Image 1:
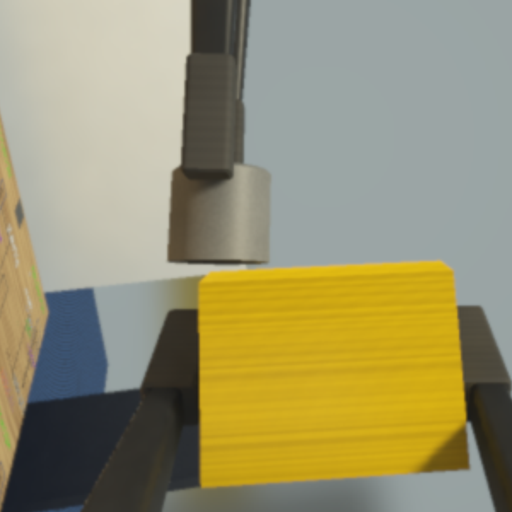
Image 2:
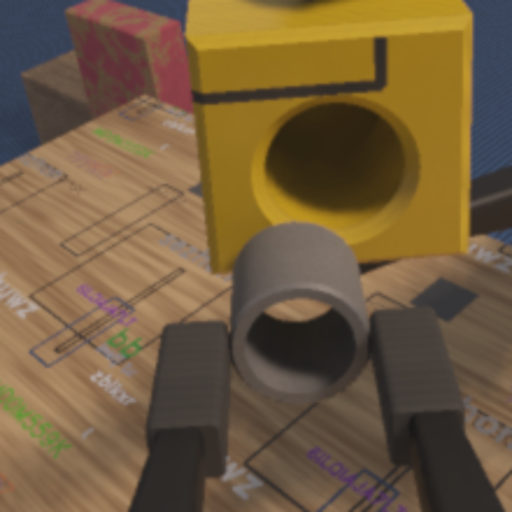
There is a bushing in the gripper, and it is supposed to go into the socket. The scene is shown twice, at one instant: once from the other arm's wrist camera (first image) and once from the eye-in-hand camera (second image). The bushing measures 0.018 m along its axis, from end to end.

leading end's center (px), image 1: (218,262)
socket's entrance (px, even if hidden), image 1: (305,268)
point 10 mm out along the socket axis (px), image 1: (302,214)
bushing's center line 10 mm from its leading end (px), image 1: (220,210)
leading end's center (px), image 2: (295,278)
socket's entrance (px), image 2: (336,173)
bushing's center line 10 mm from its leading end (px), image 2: (298,315)
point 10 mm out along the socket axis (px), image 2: (344,206)
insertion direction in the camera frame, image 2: [-0.05, -0.39, 0.92]
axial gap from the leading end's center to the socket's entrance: 2.1 mm
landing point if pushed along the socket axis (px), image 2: (294,271)
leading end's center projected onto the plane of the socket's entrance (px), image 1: (218,273)

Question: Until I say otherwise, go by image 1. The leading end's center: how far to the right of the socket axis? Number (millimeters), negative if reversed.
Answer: -16.2

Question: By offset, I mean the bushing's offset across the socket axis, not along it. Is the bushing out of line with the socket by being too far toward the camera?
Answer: No

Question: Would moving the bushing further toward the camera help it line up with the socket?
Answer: Yes

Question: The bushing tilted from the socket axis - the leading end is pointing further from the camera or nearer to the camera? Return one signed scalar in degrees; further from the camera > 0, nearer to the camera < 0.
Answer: -1.8

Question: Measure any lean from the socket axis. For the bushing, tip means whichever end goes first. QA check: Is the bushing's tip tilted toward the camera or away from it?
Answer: The tip is tilted 1.8° toward the camera.

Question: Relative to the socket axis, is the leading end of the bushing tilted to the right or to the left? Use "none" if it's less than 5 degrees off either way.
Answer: none

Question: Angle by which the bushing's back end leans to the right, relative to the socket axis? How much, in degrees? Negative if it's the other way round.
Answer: 3.0
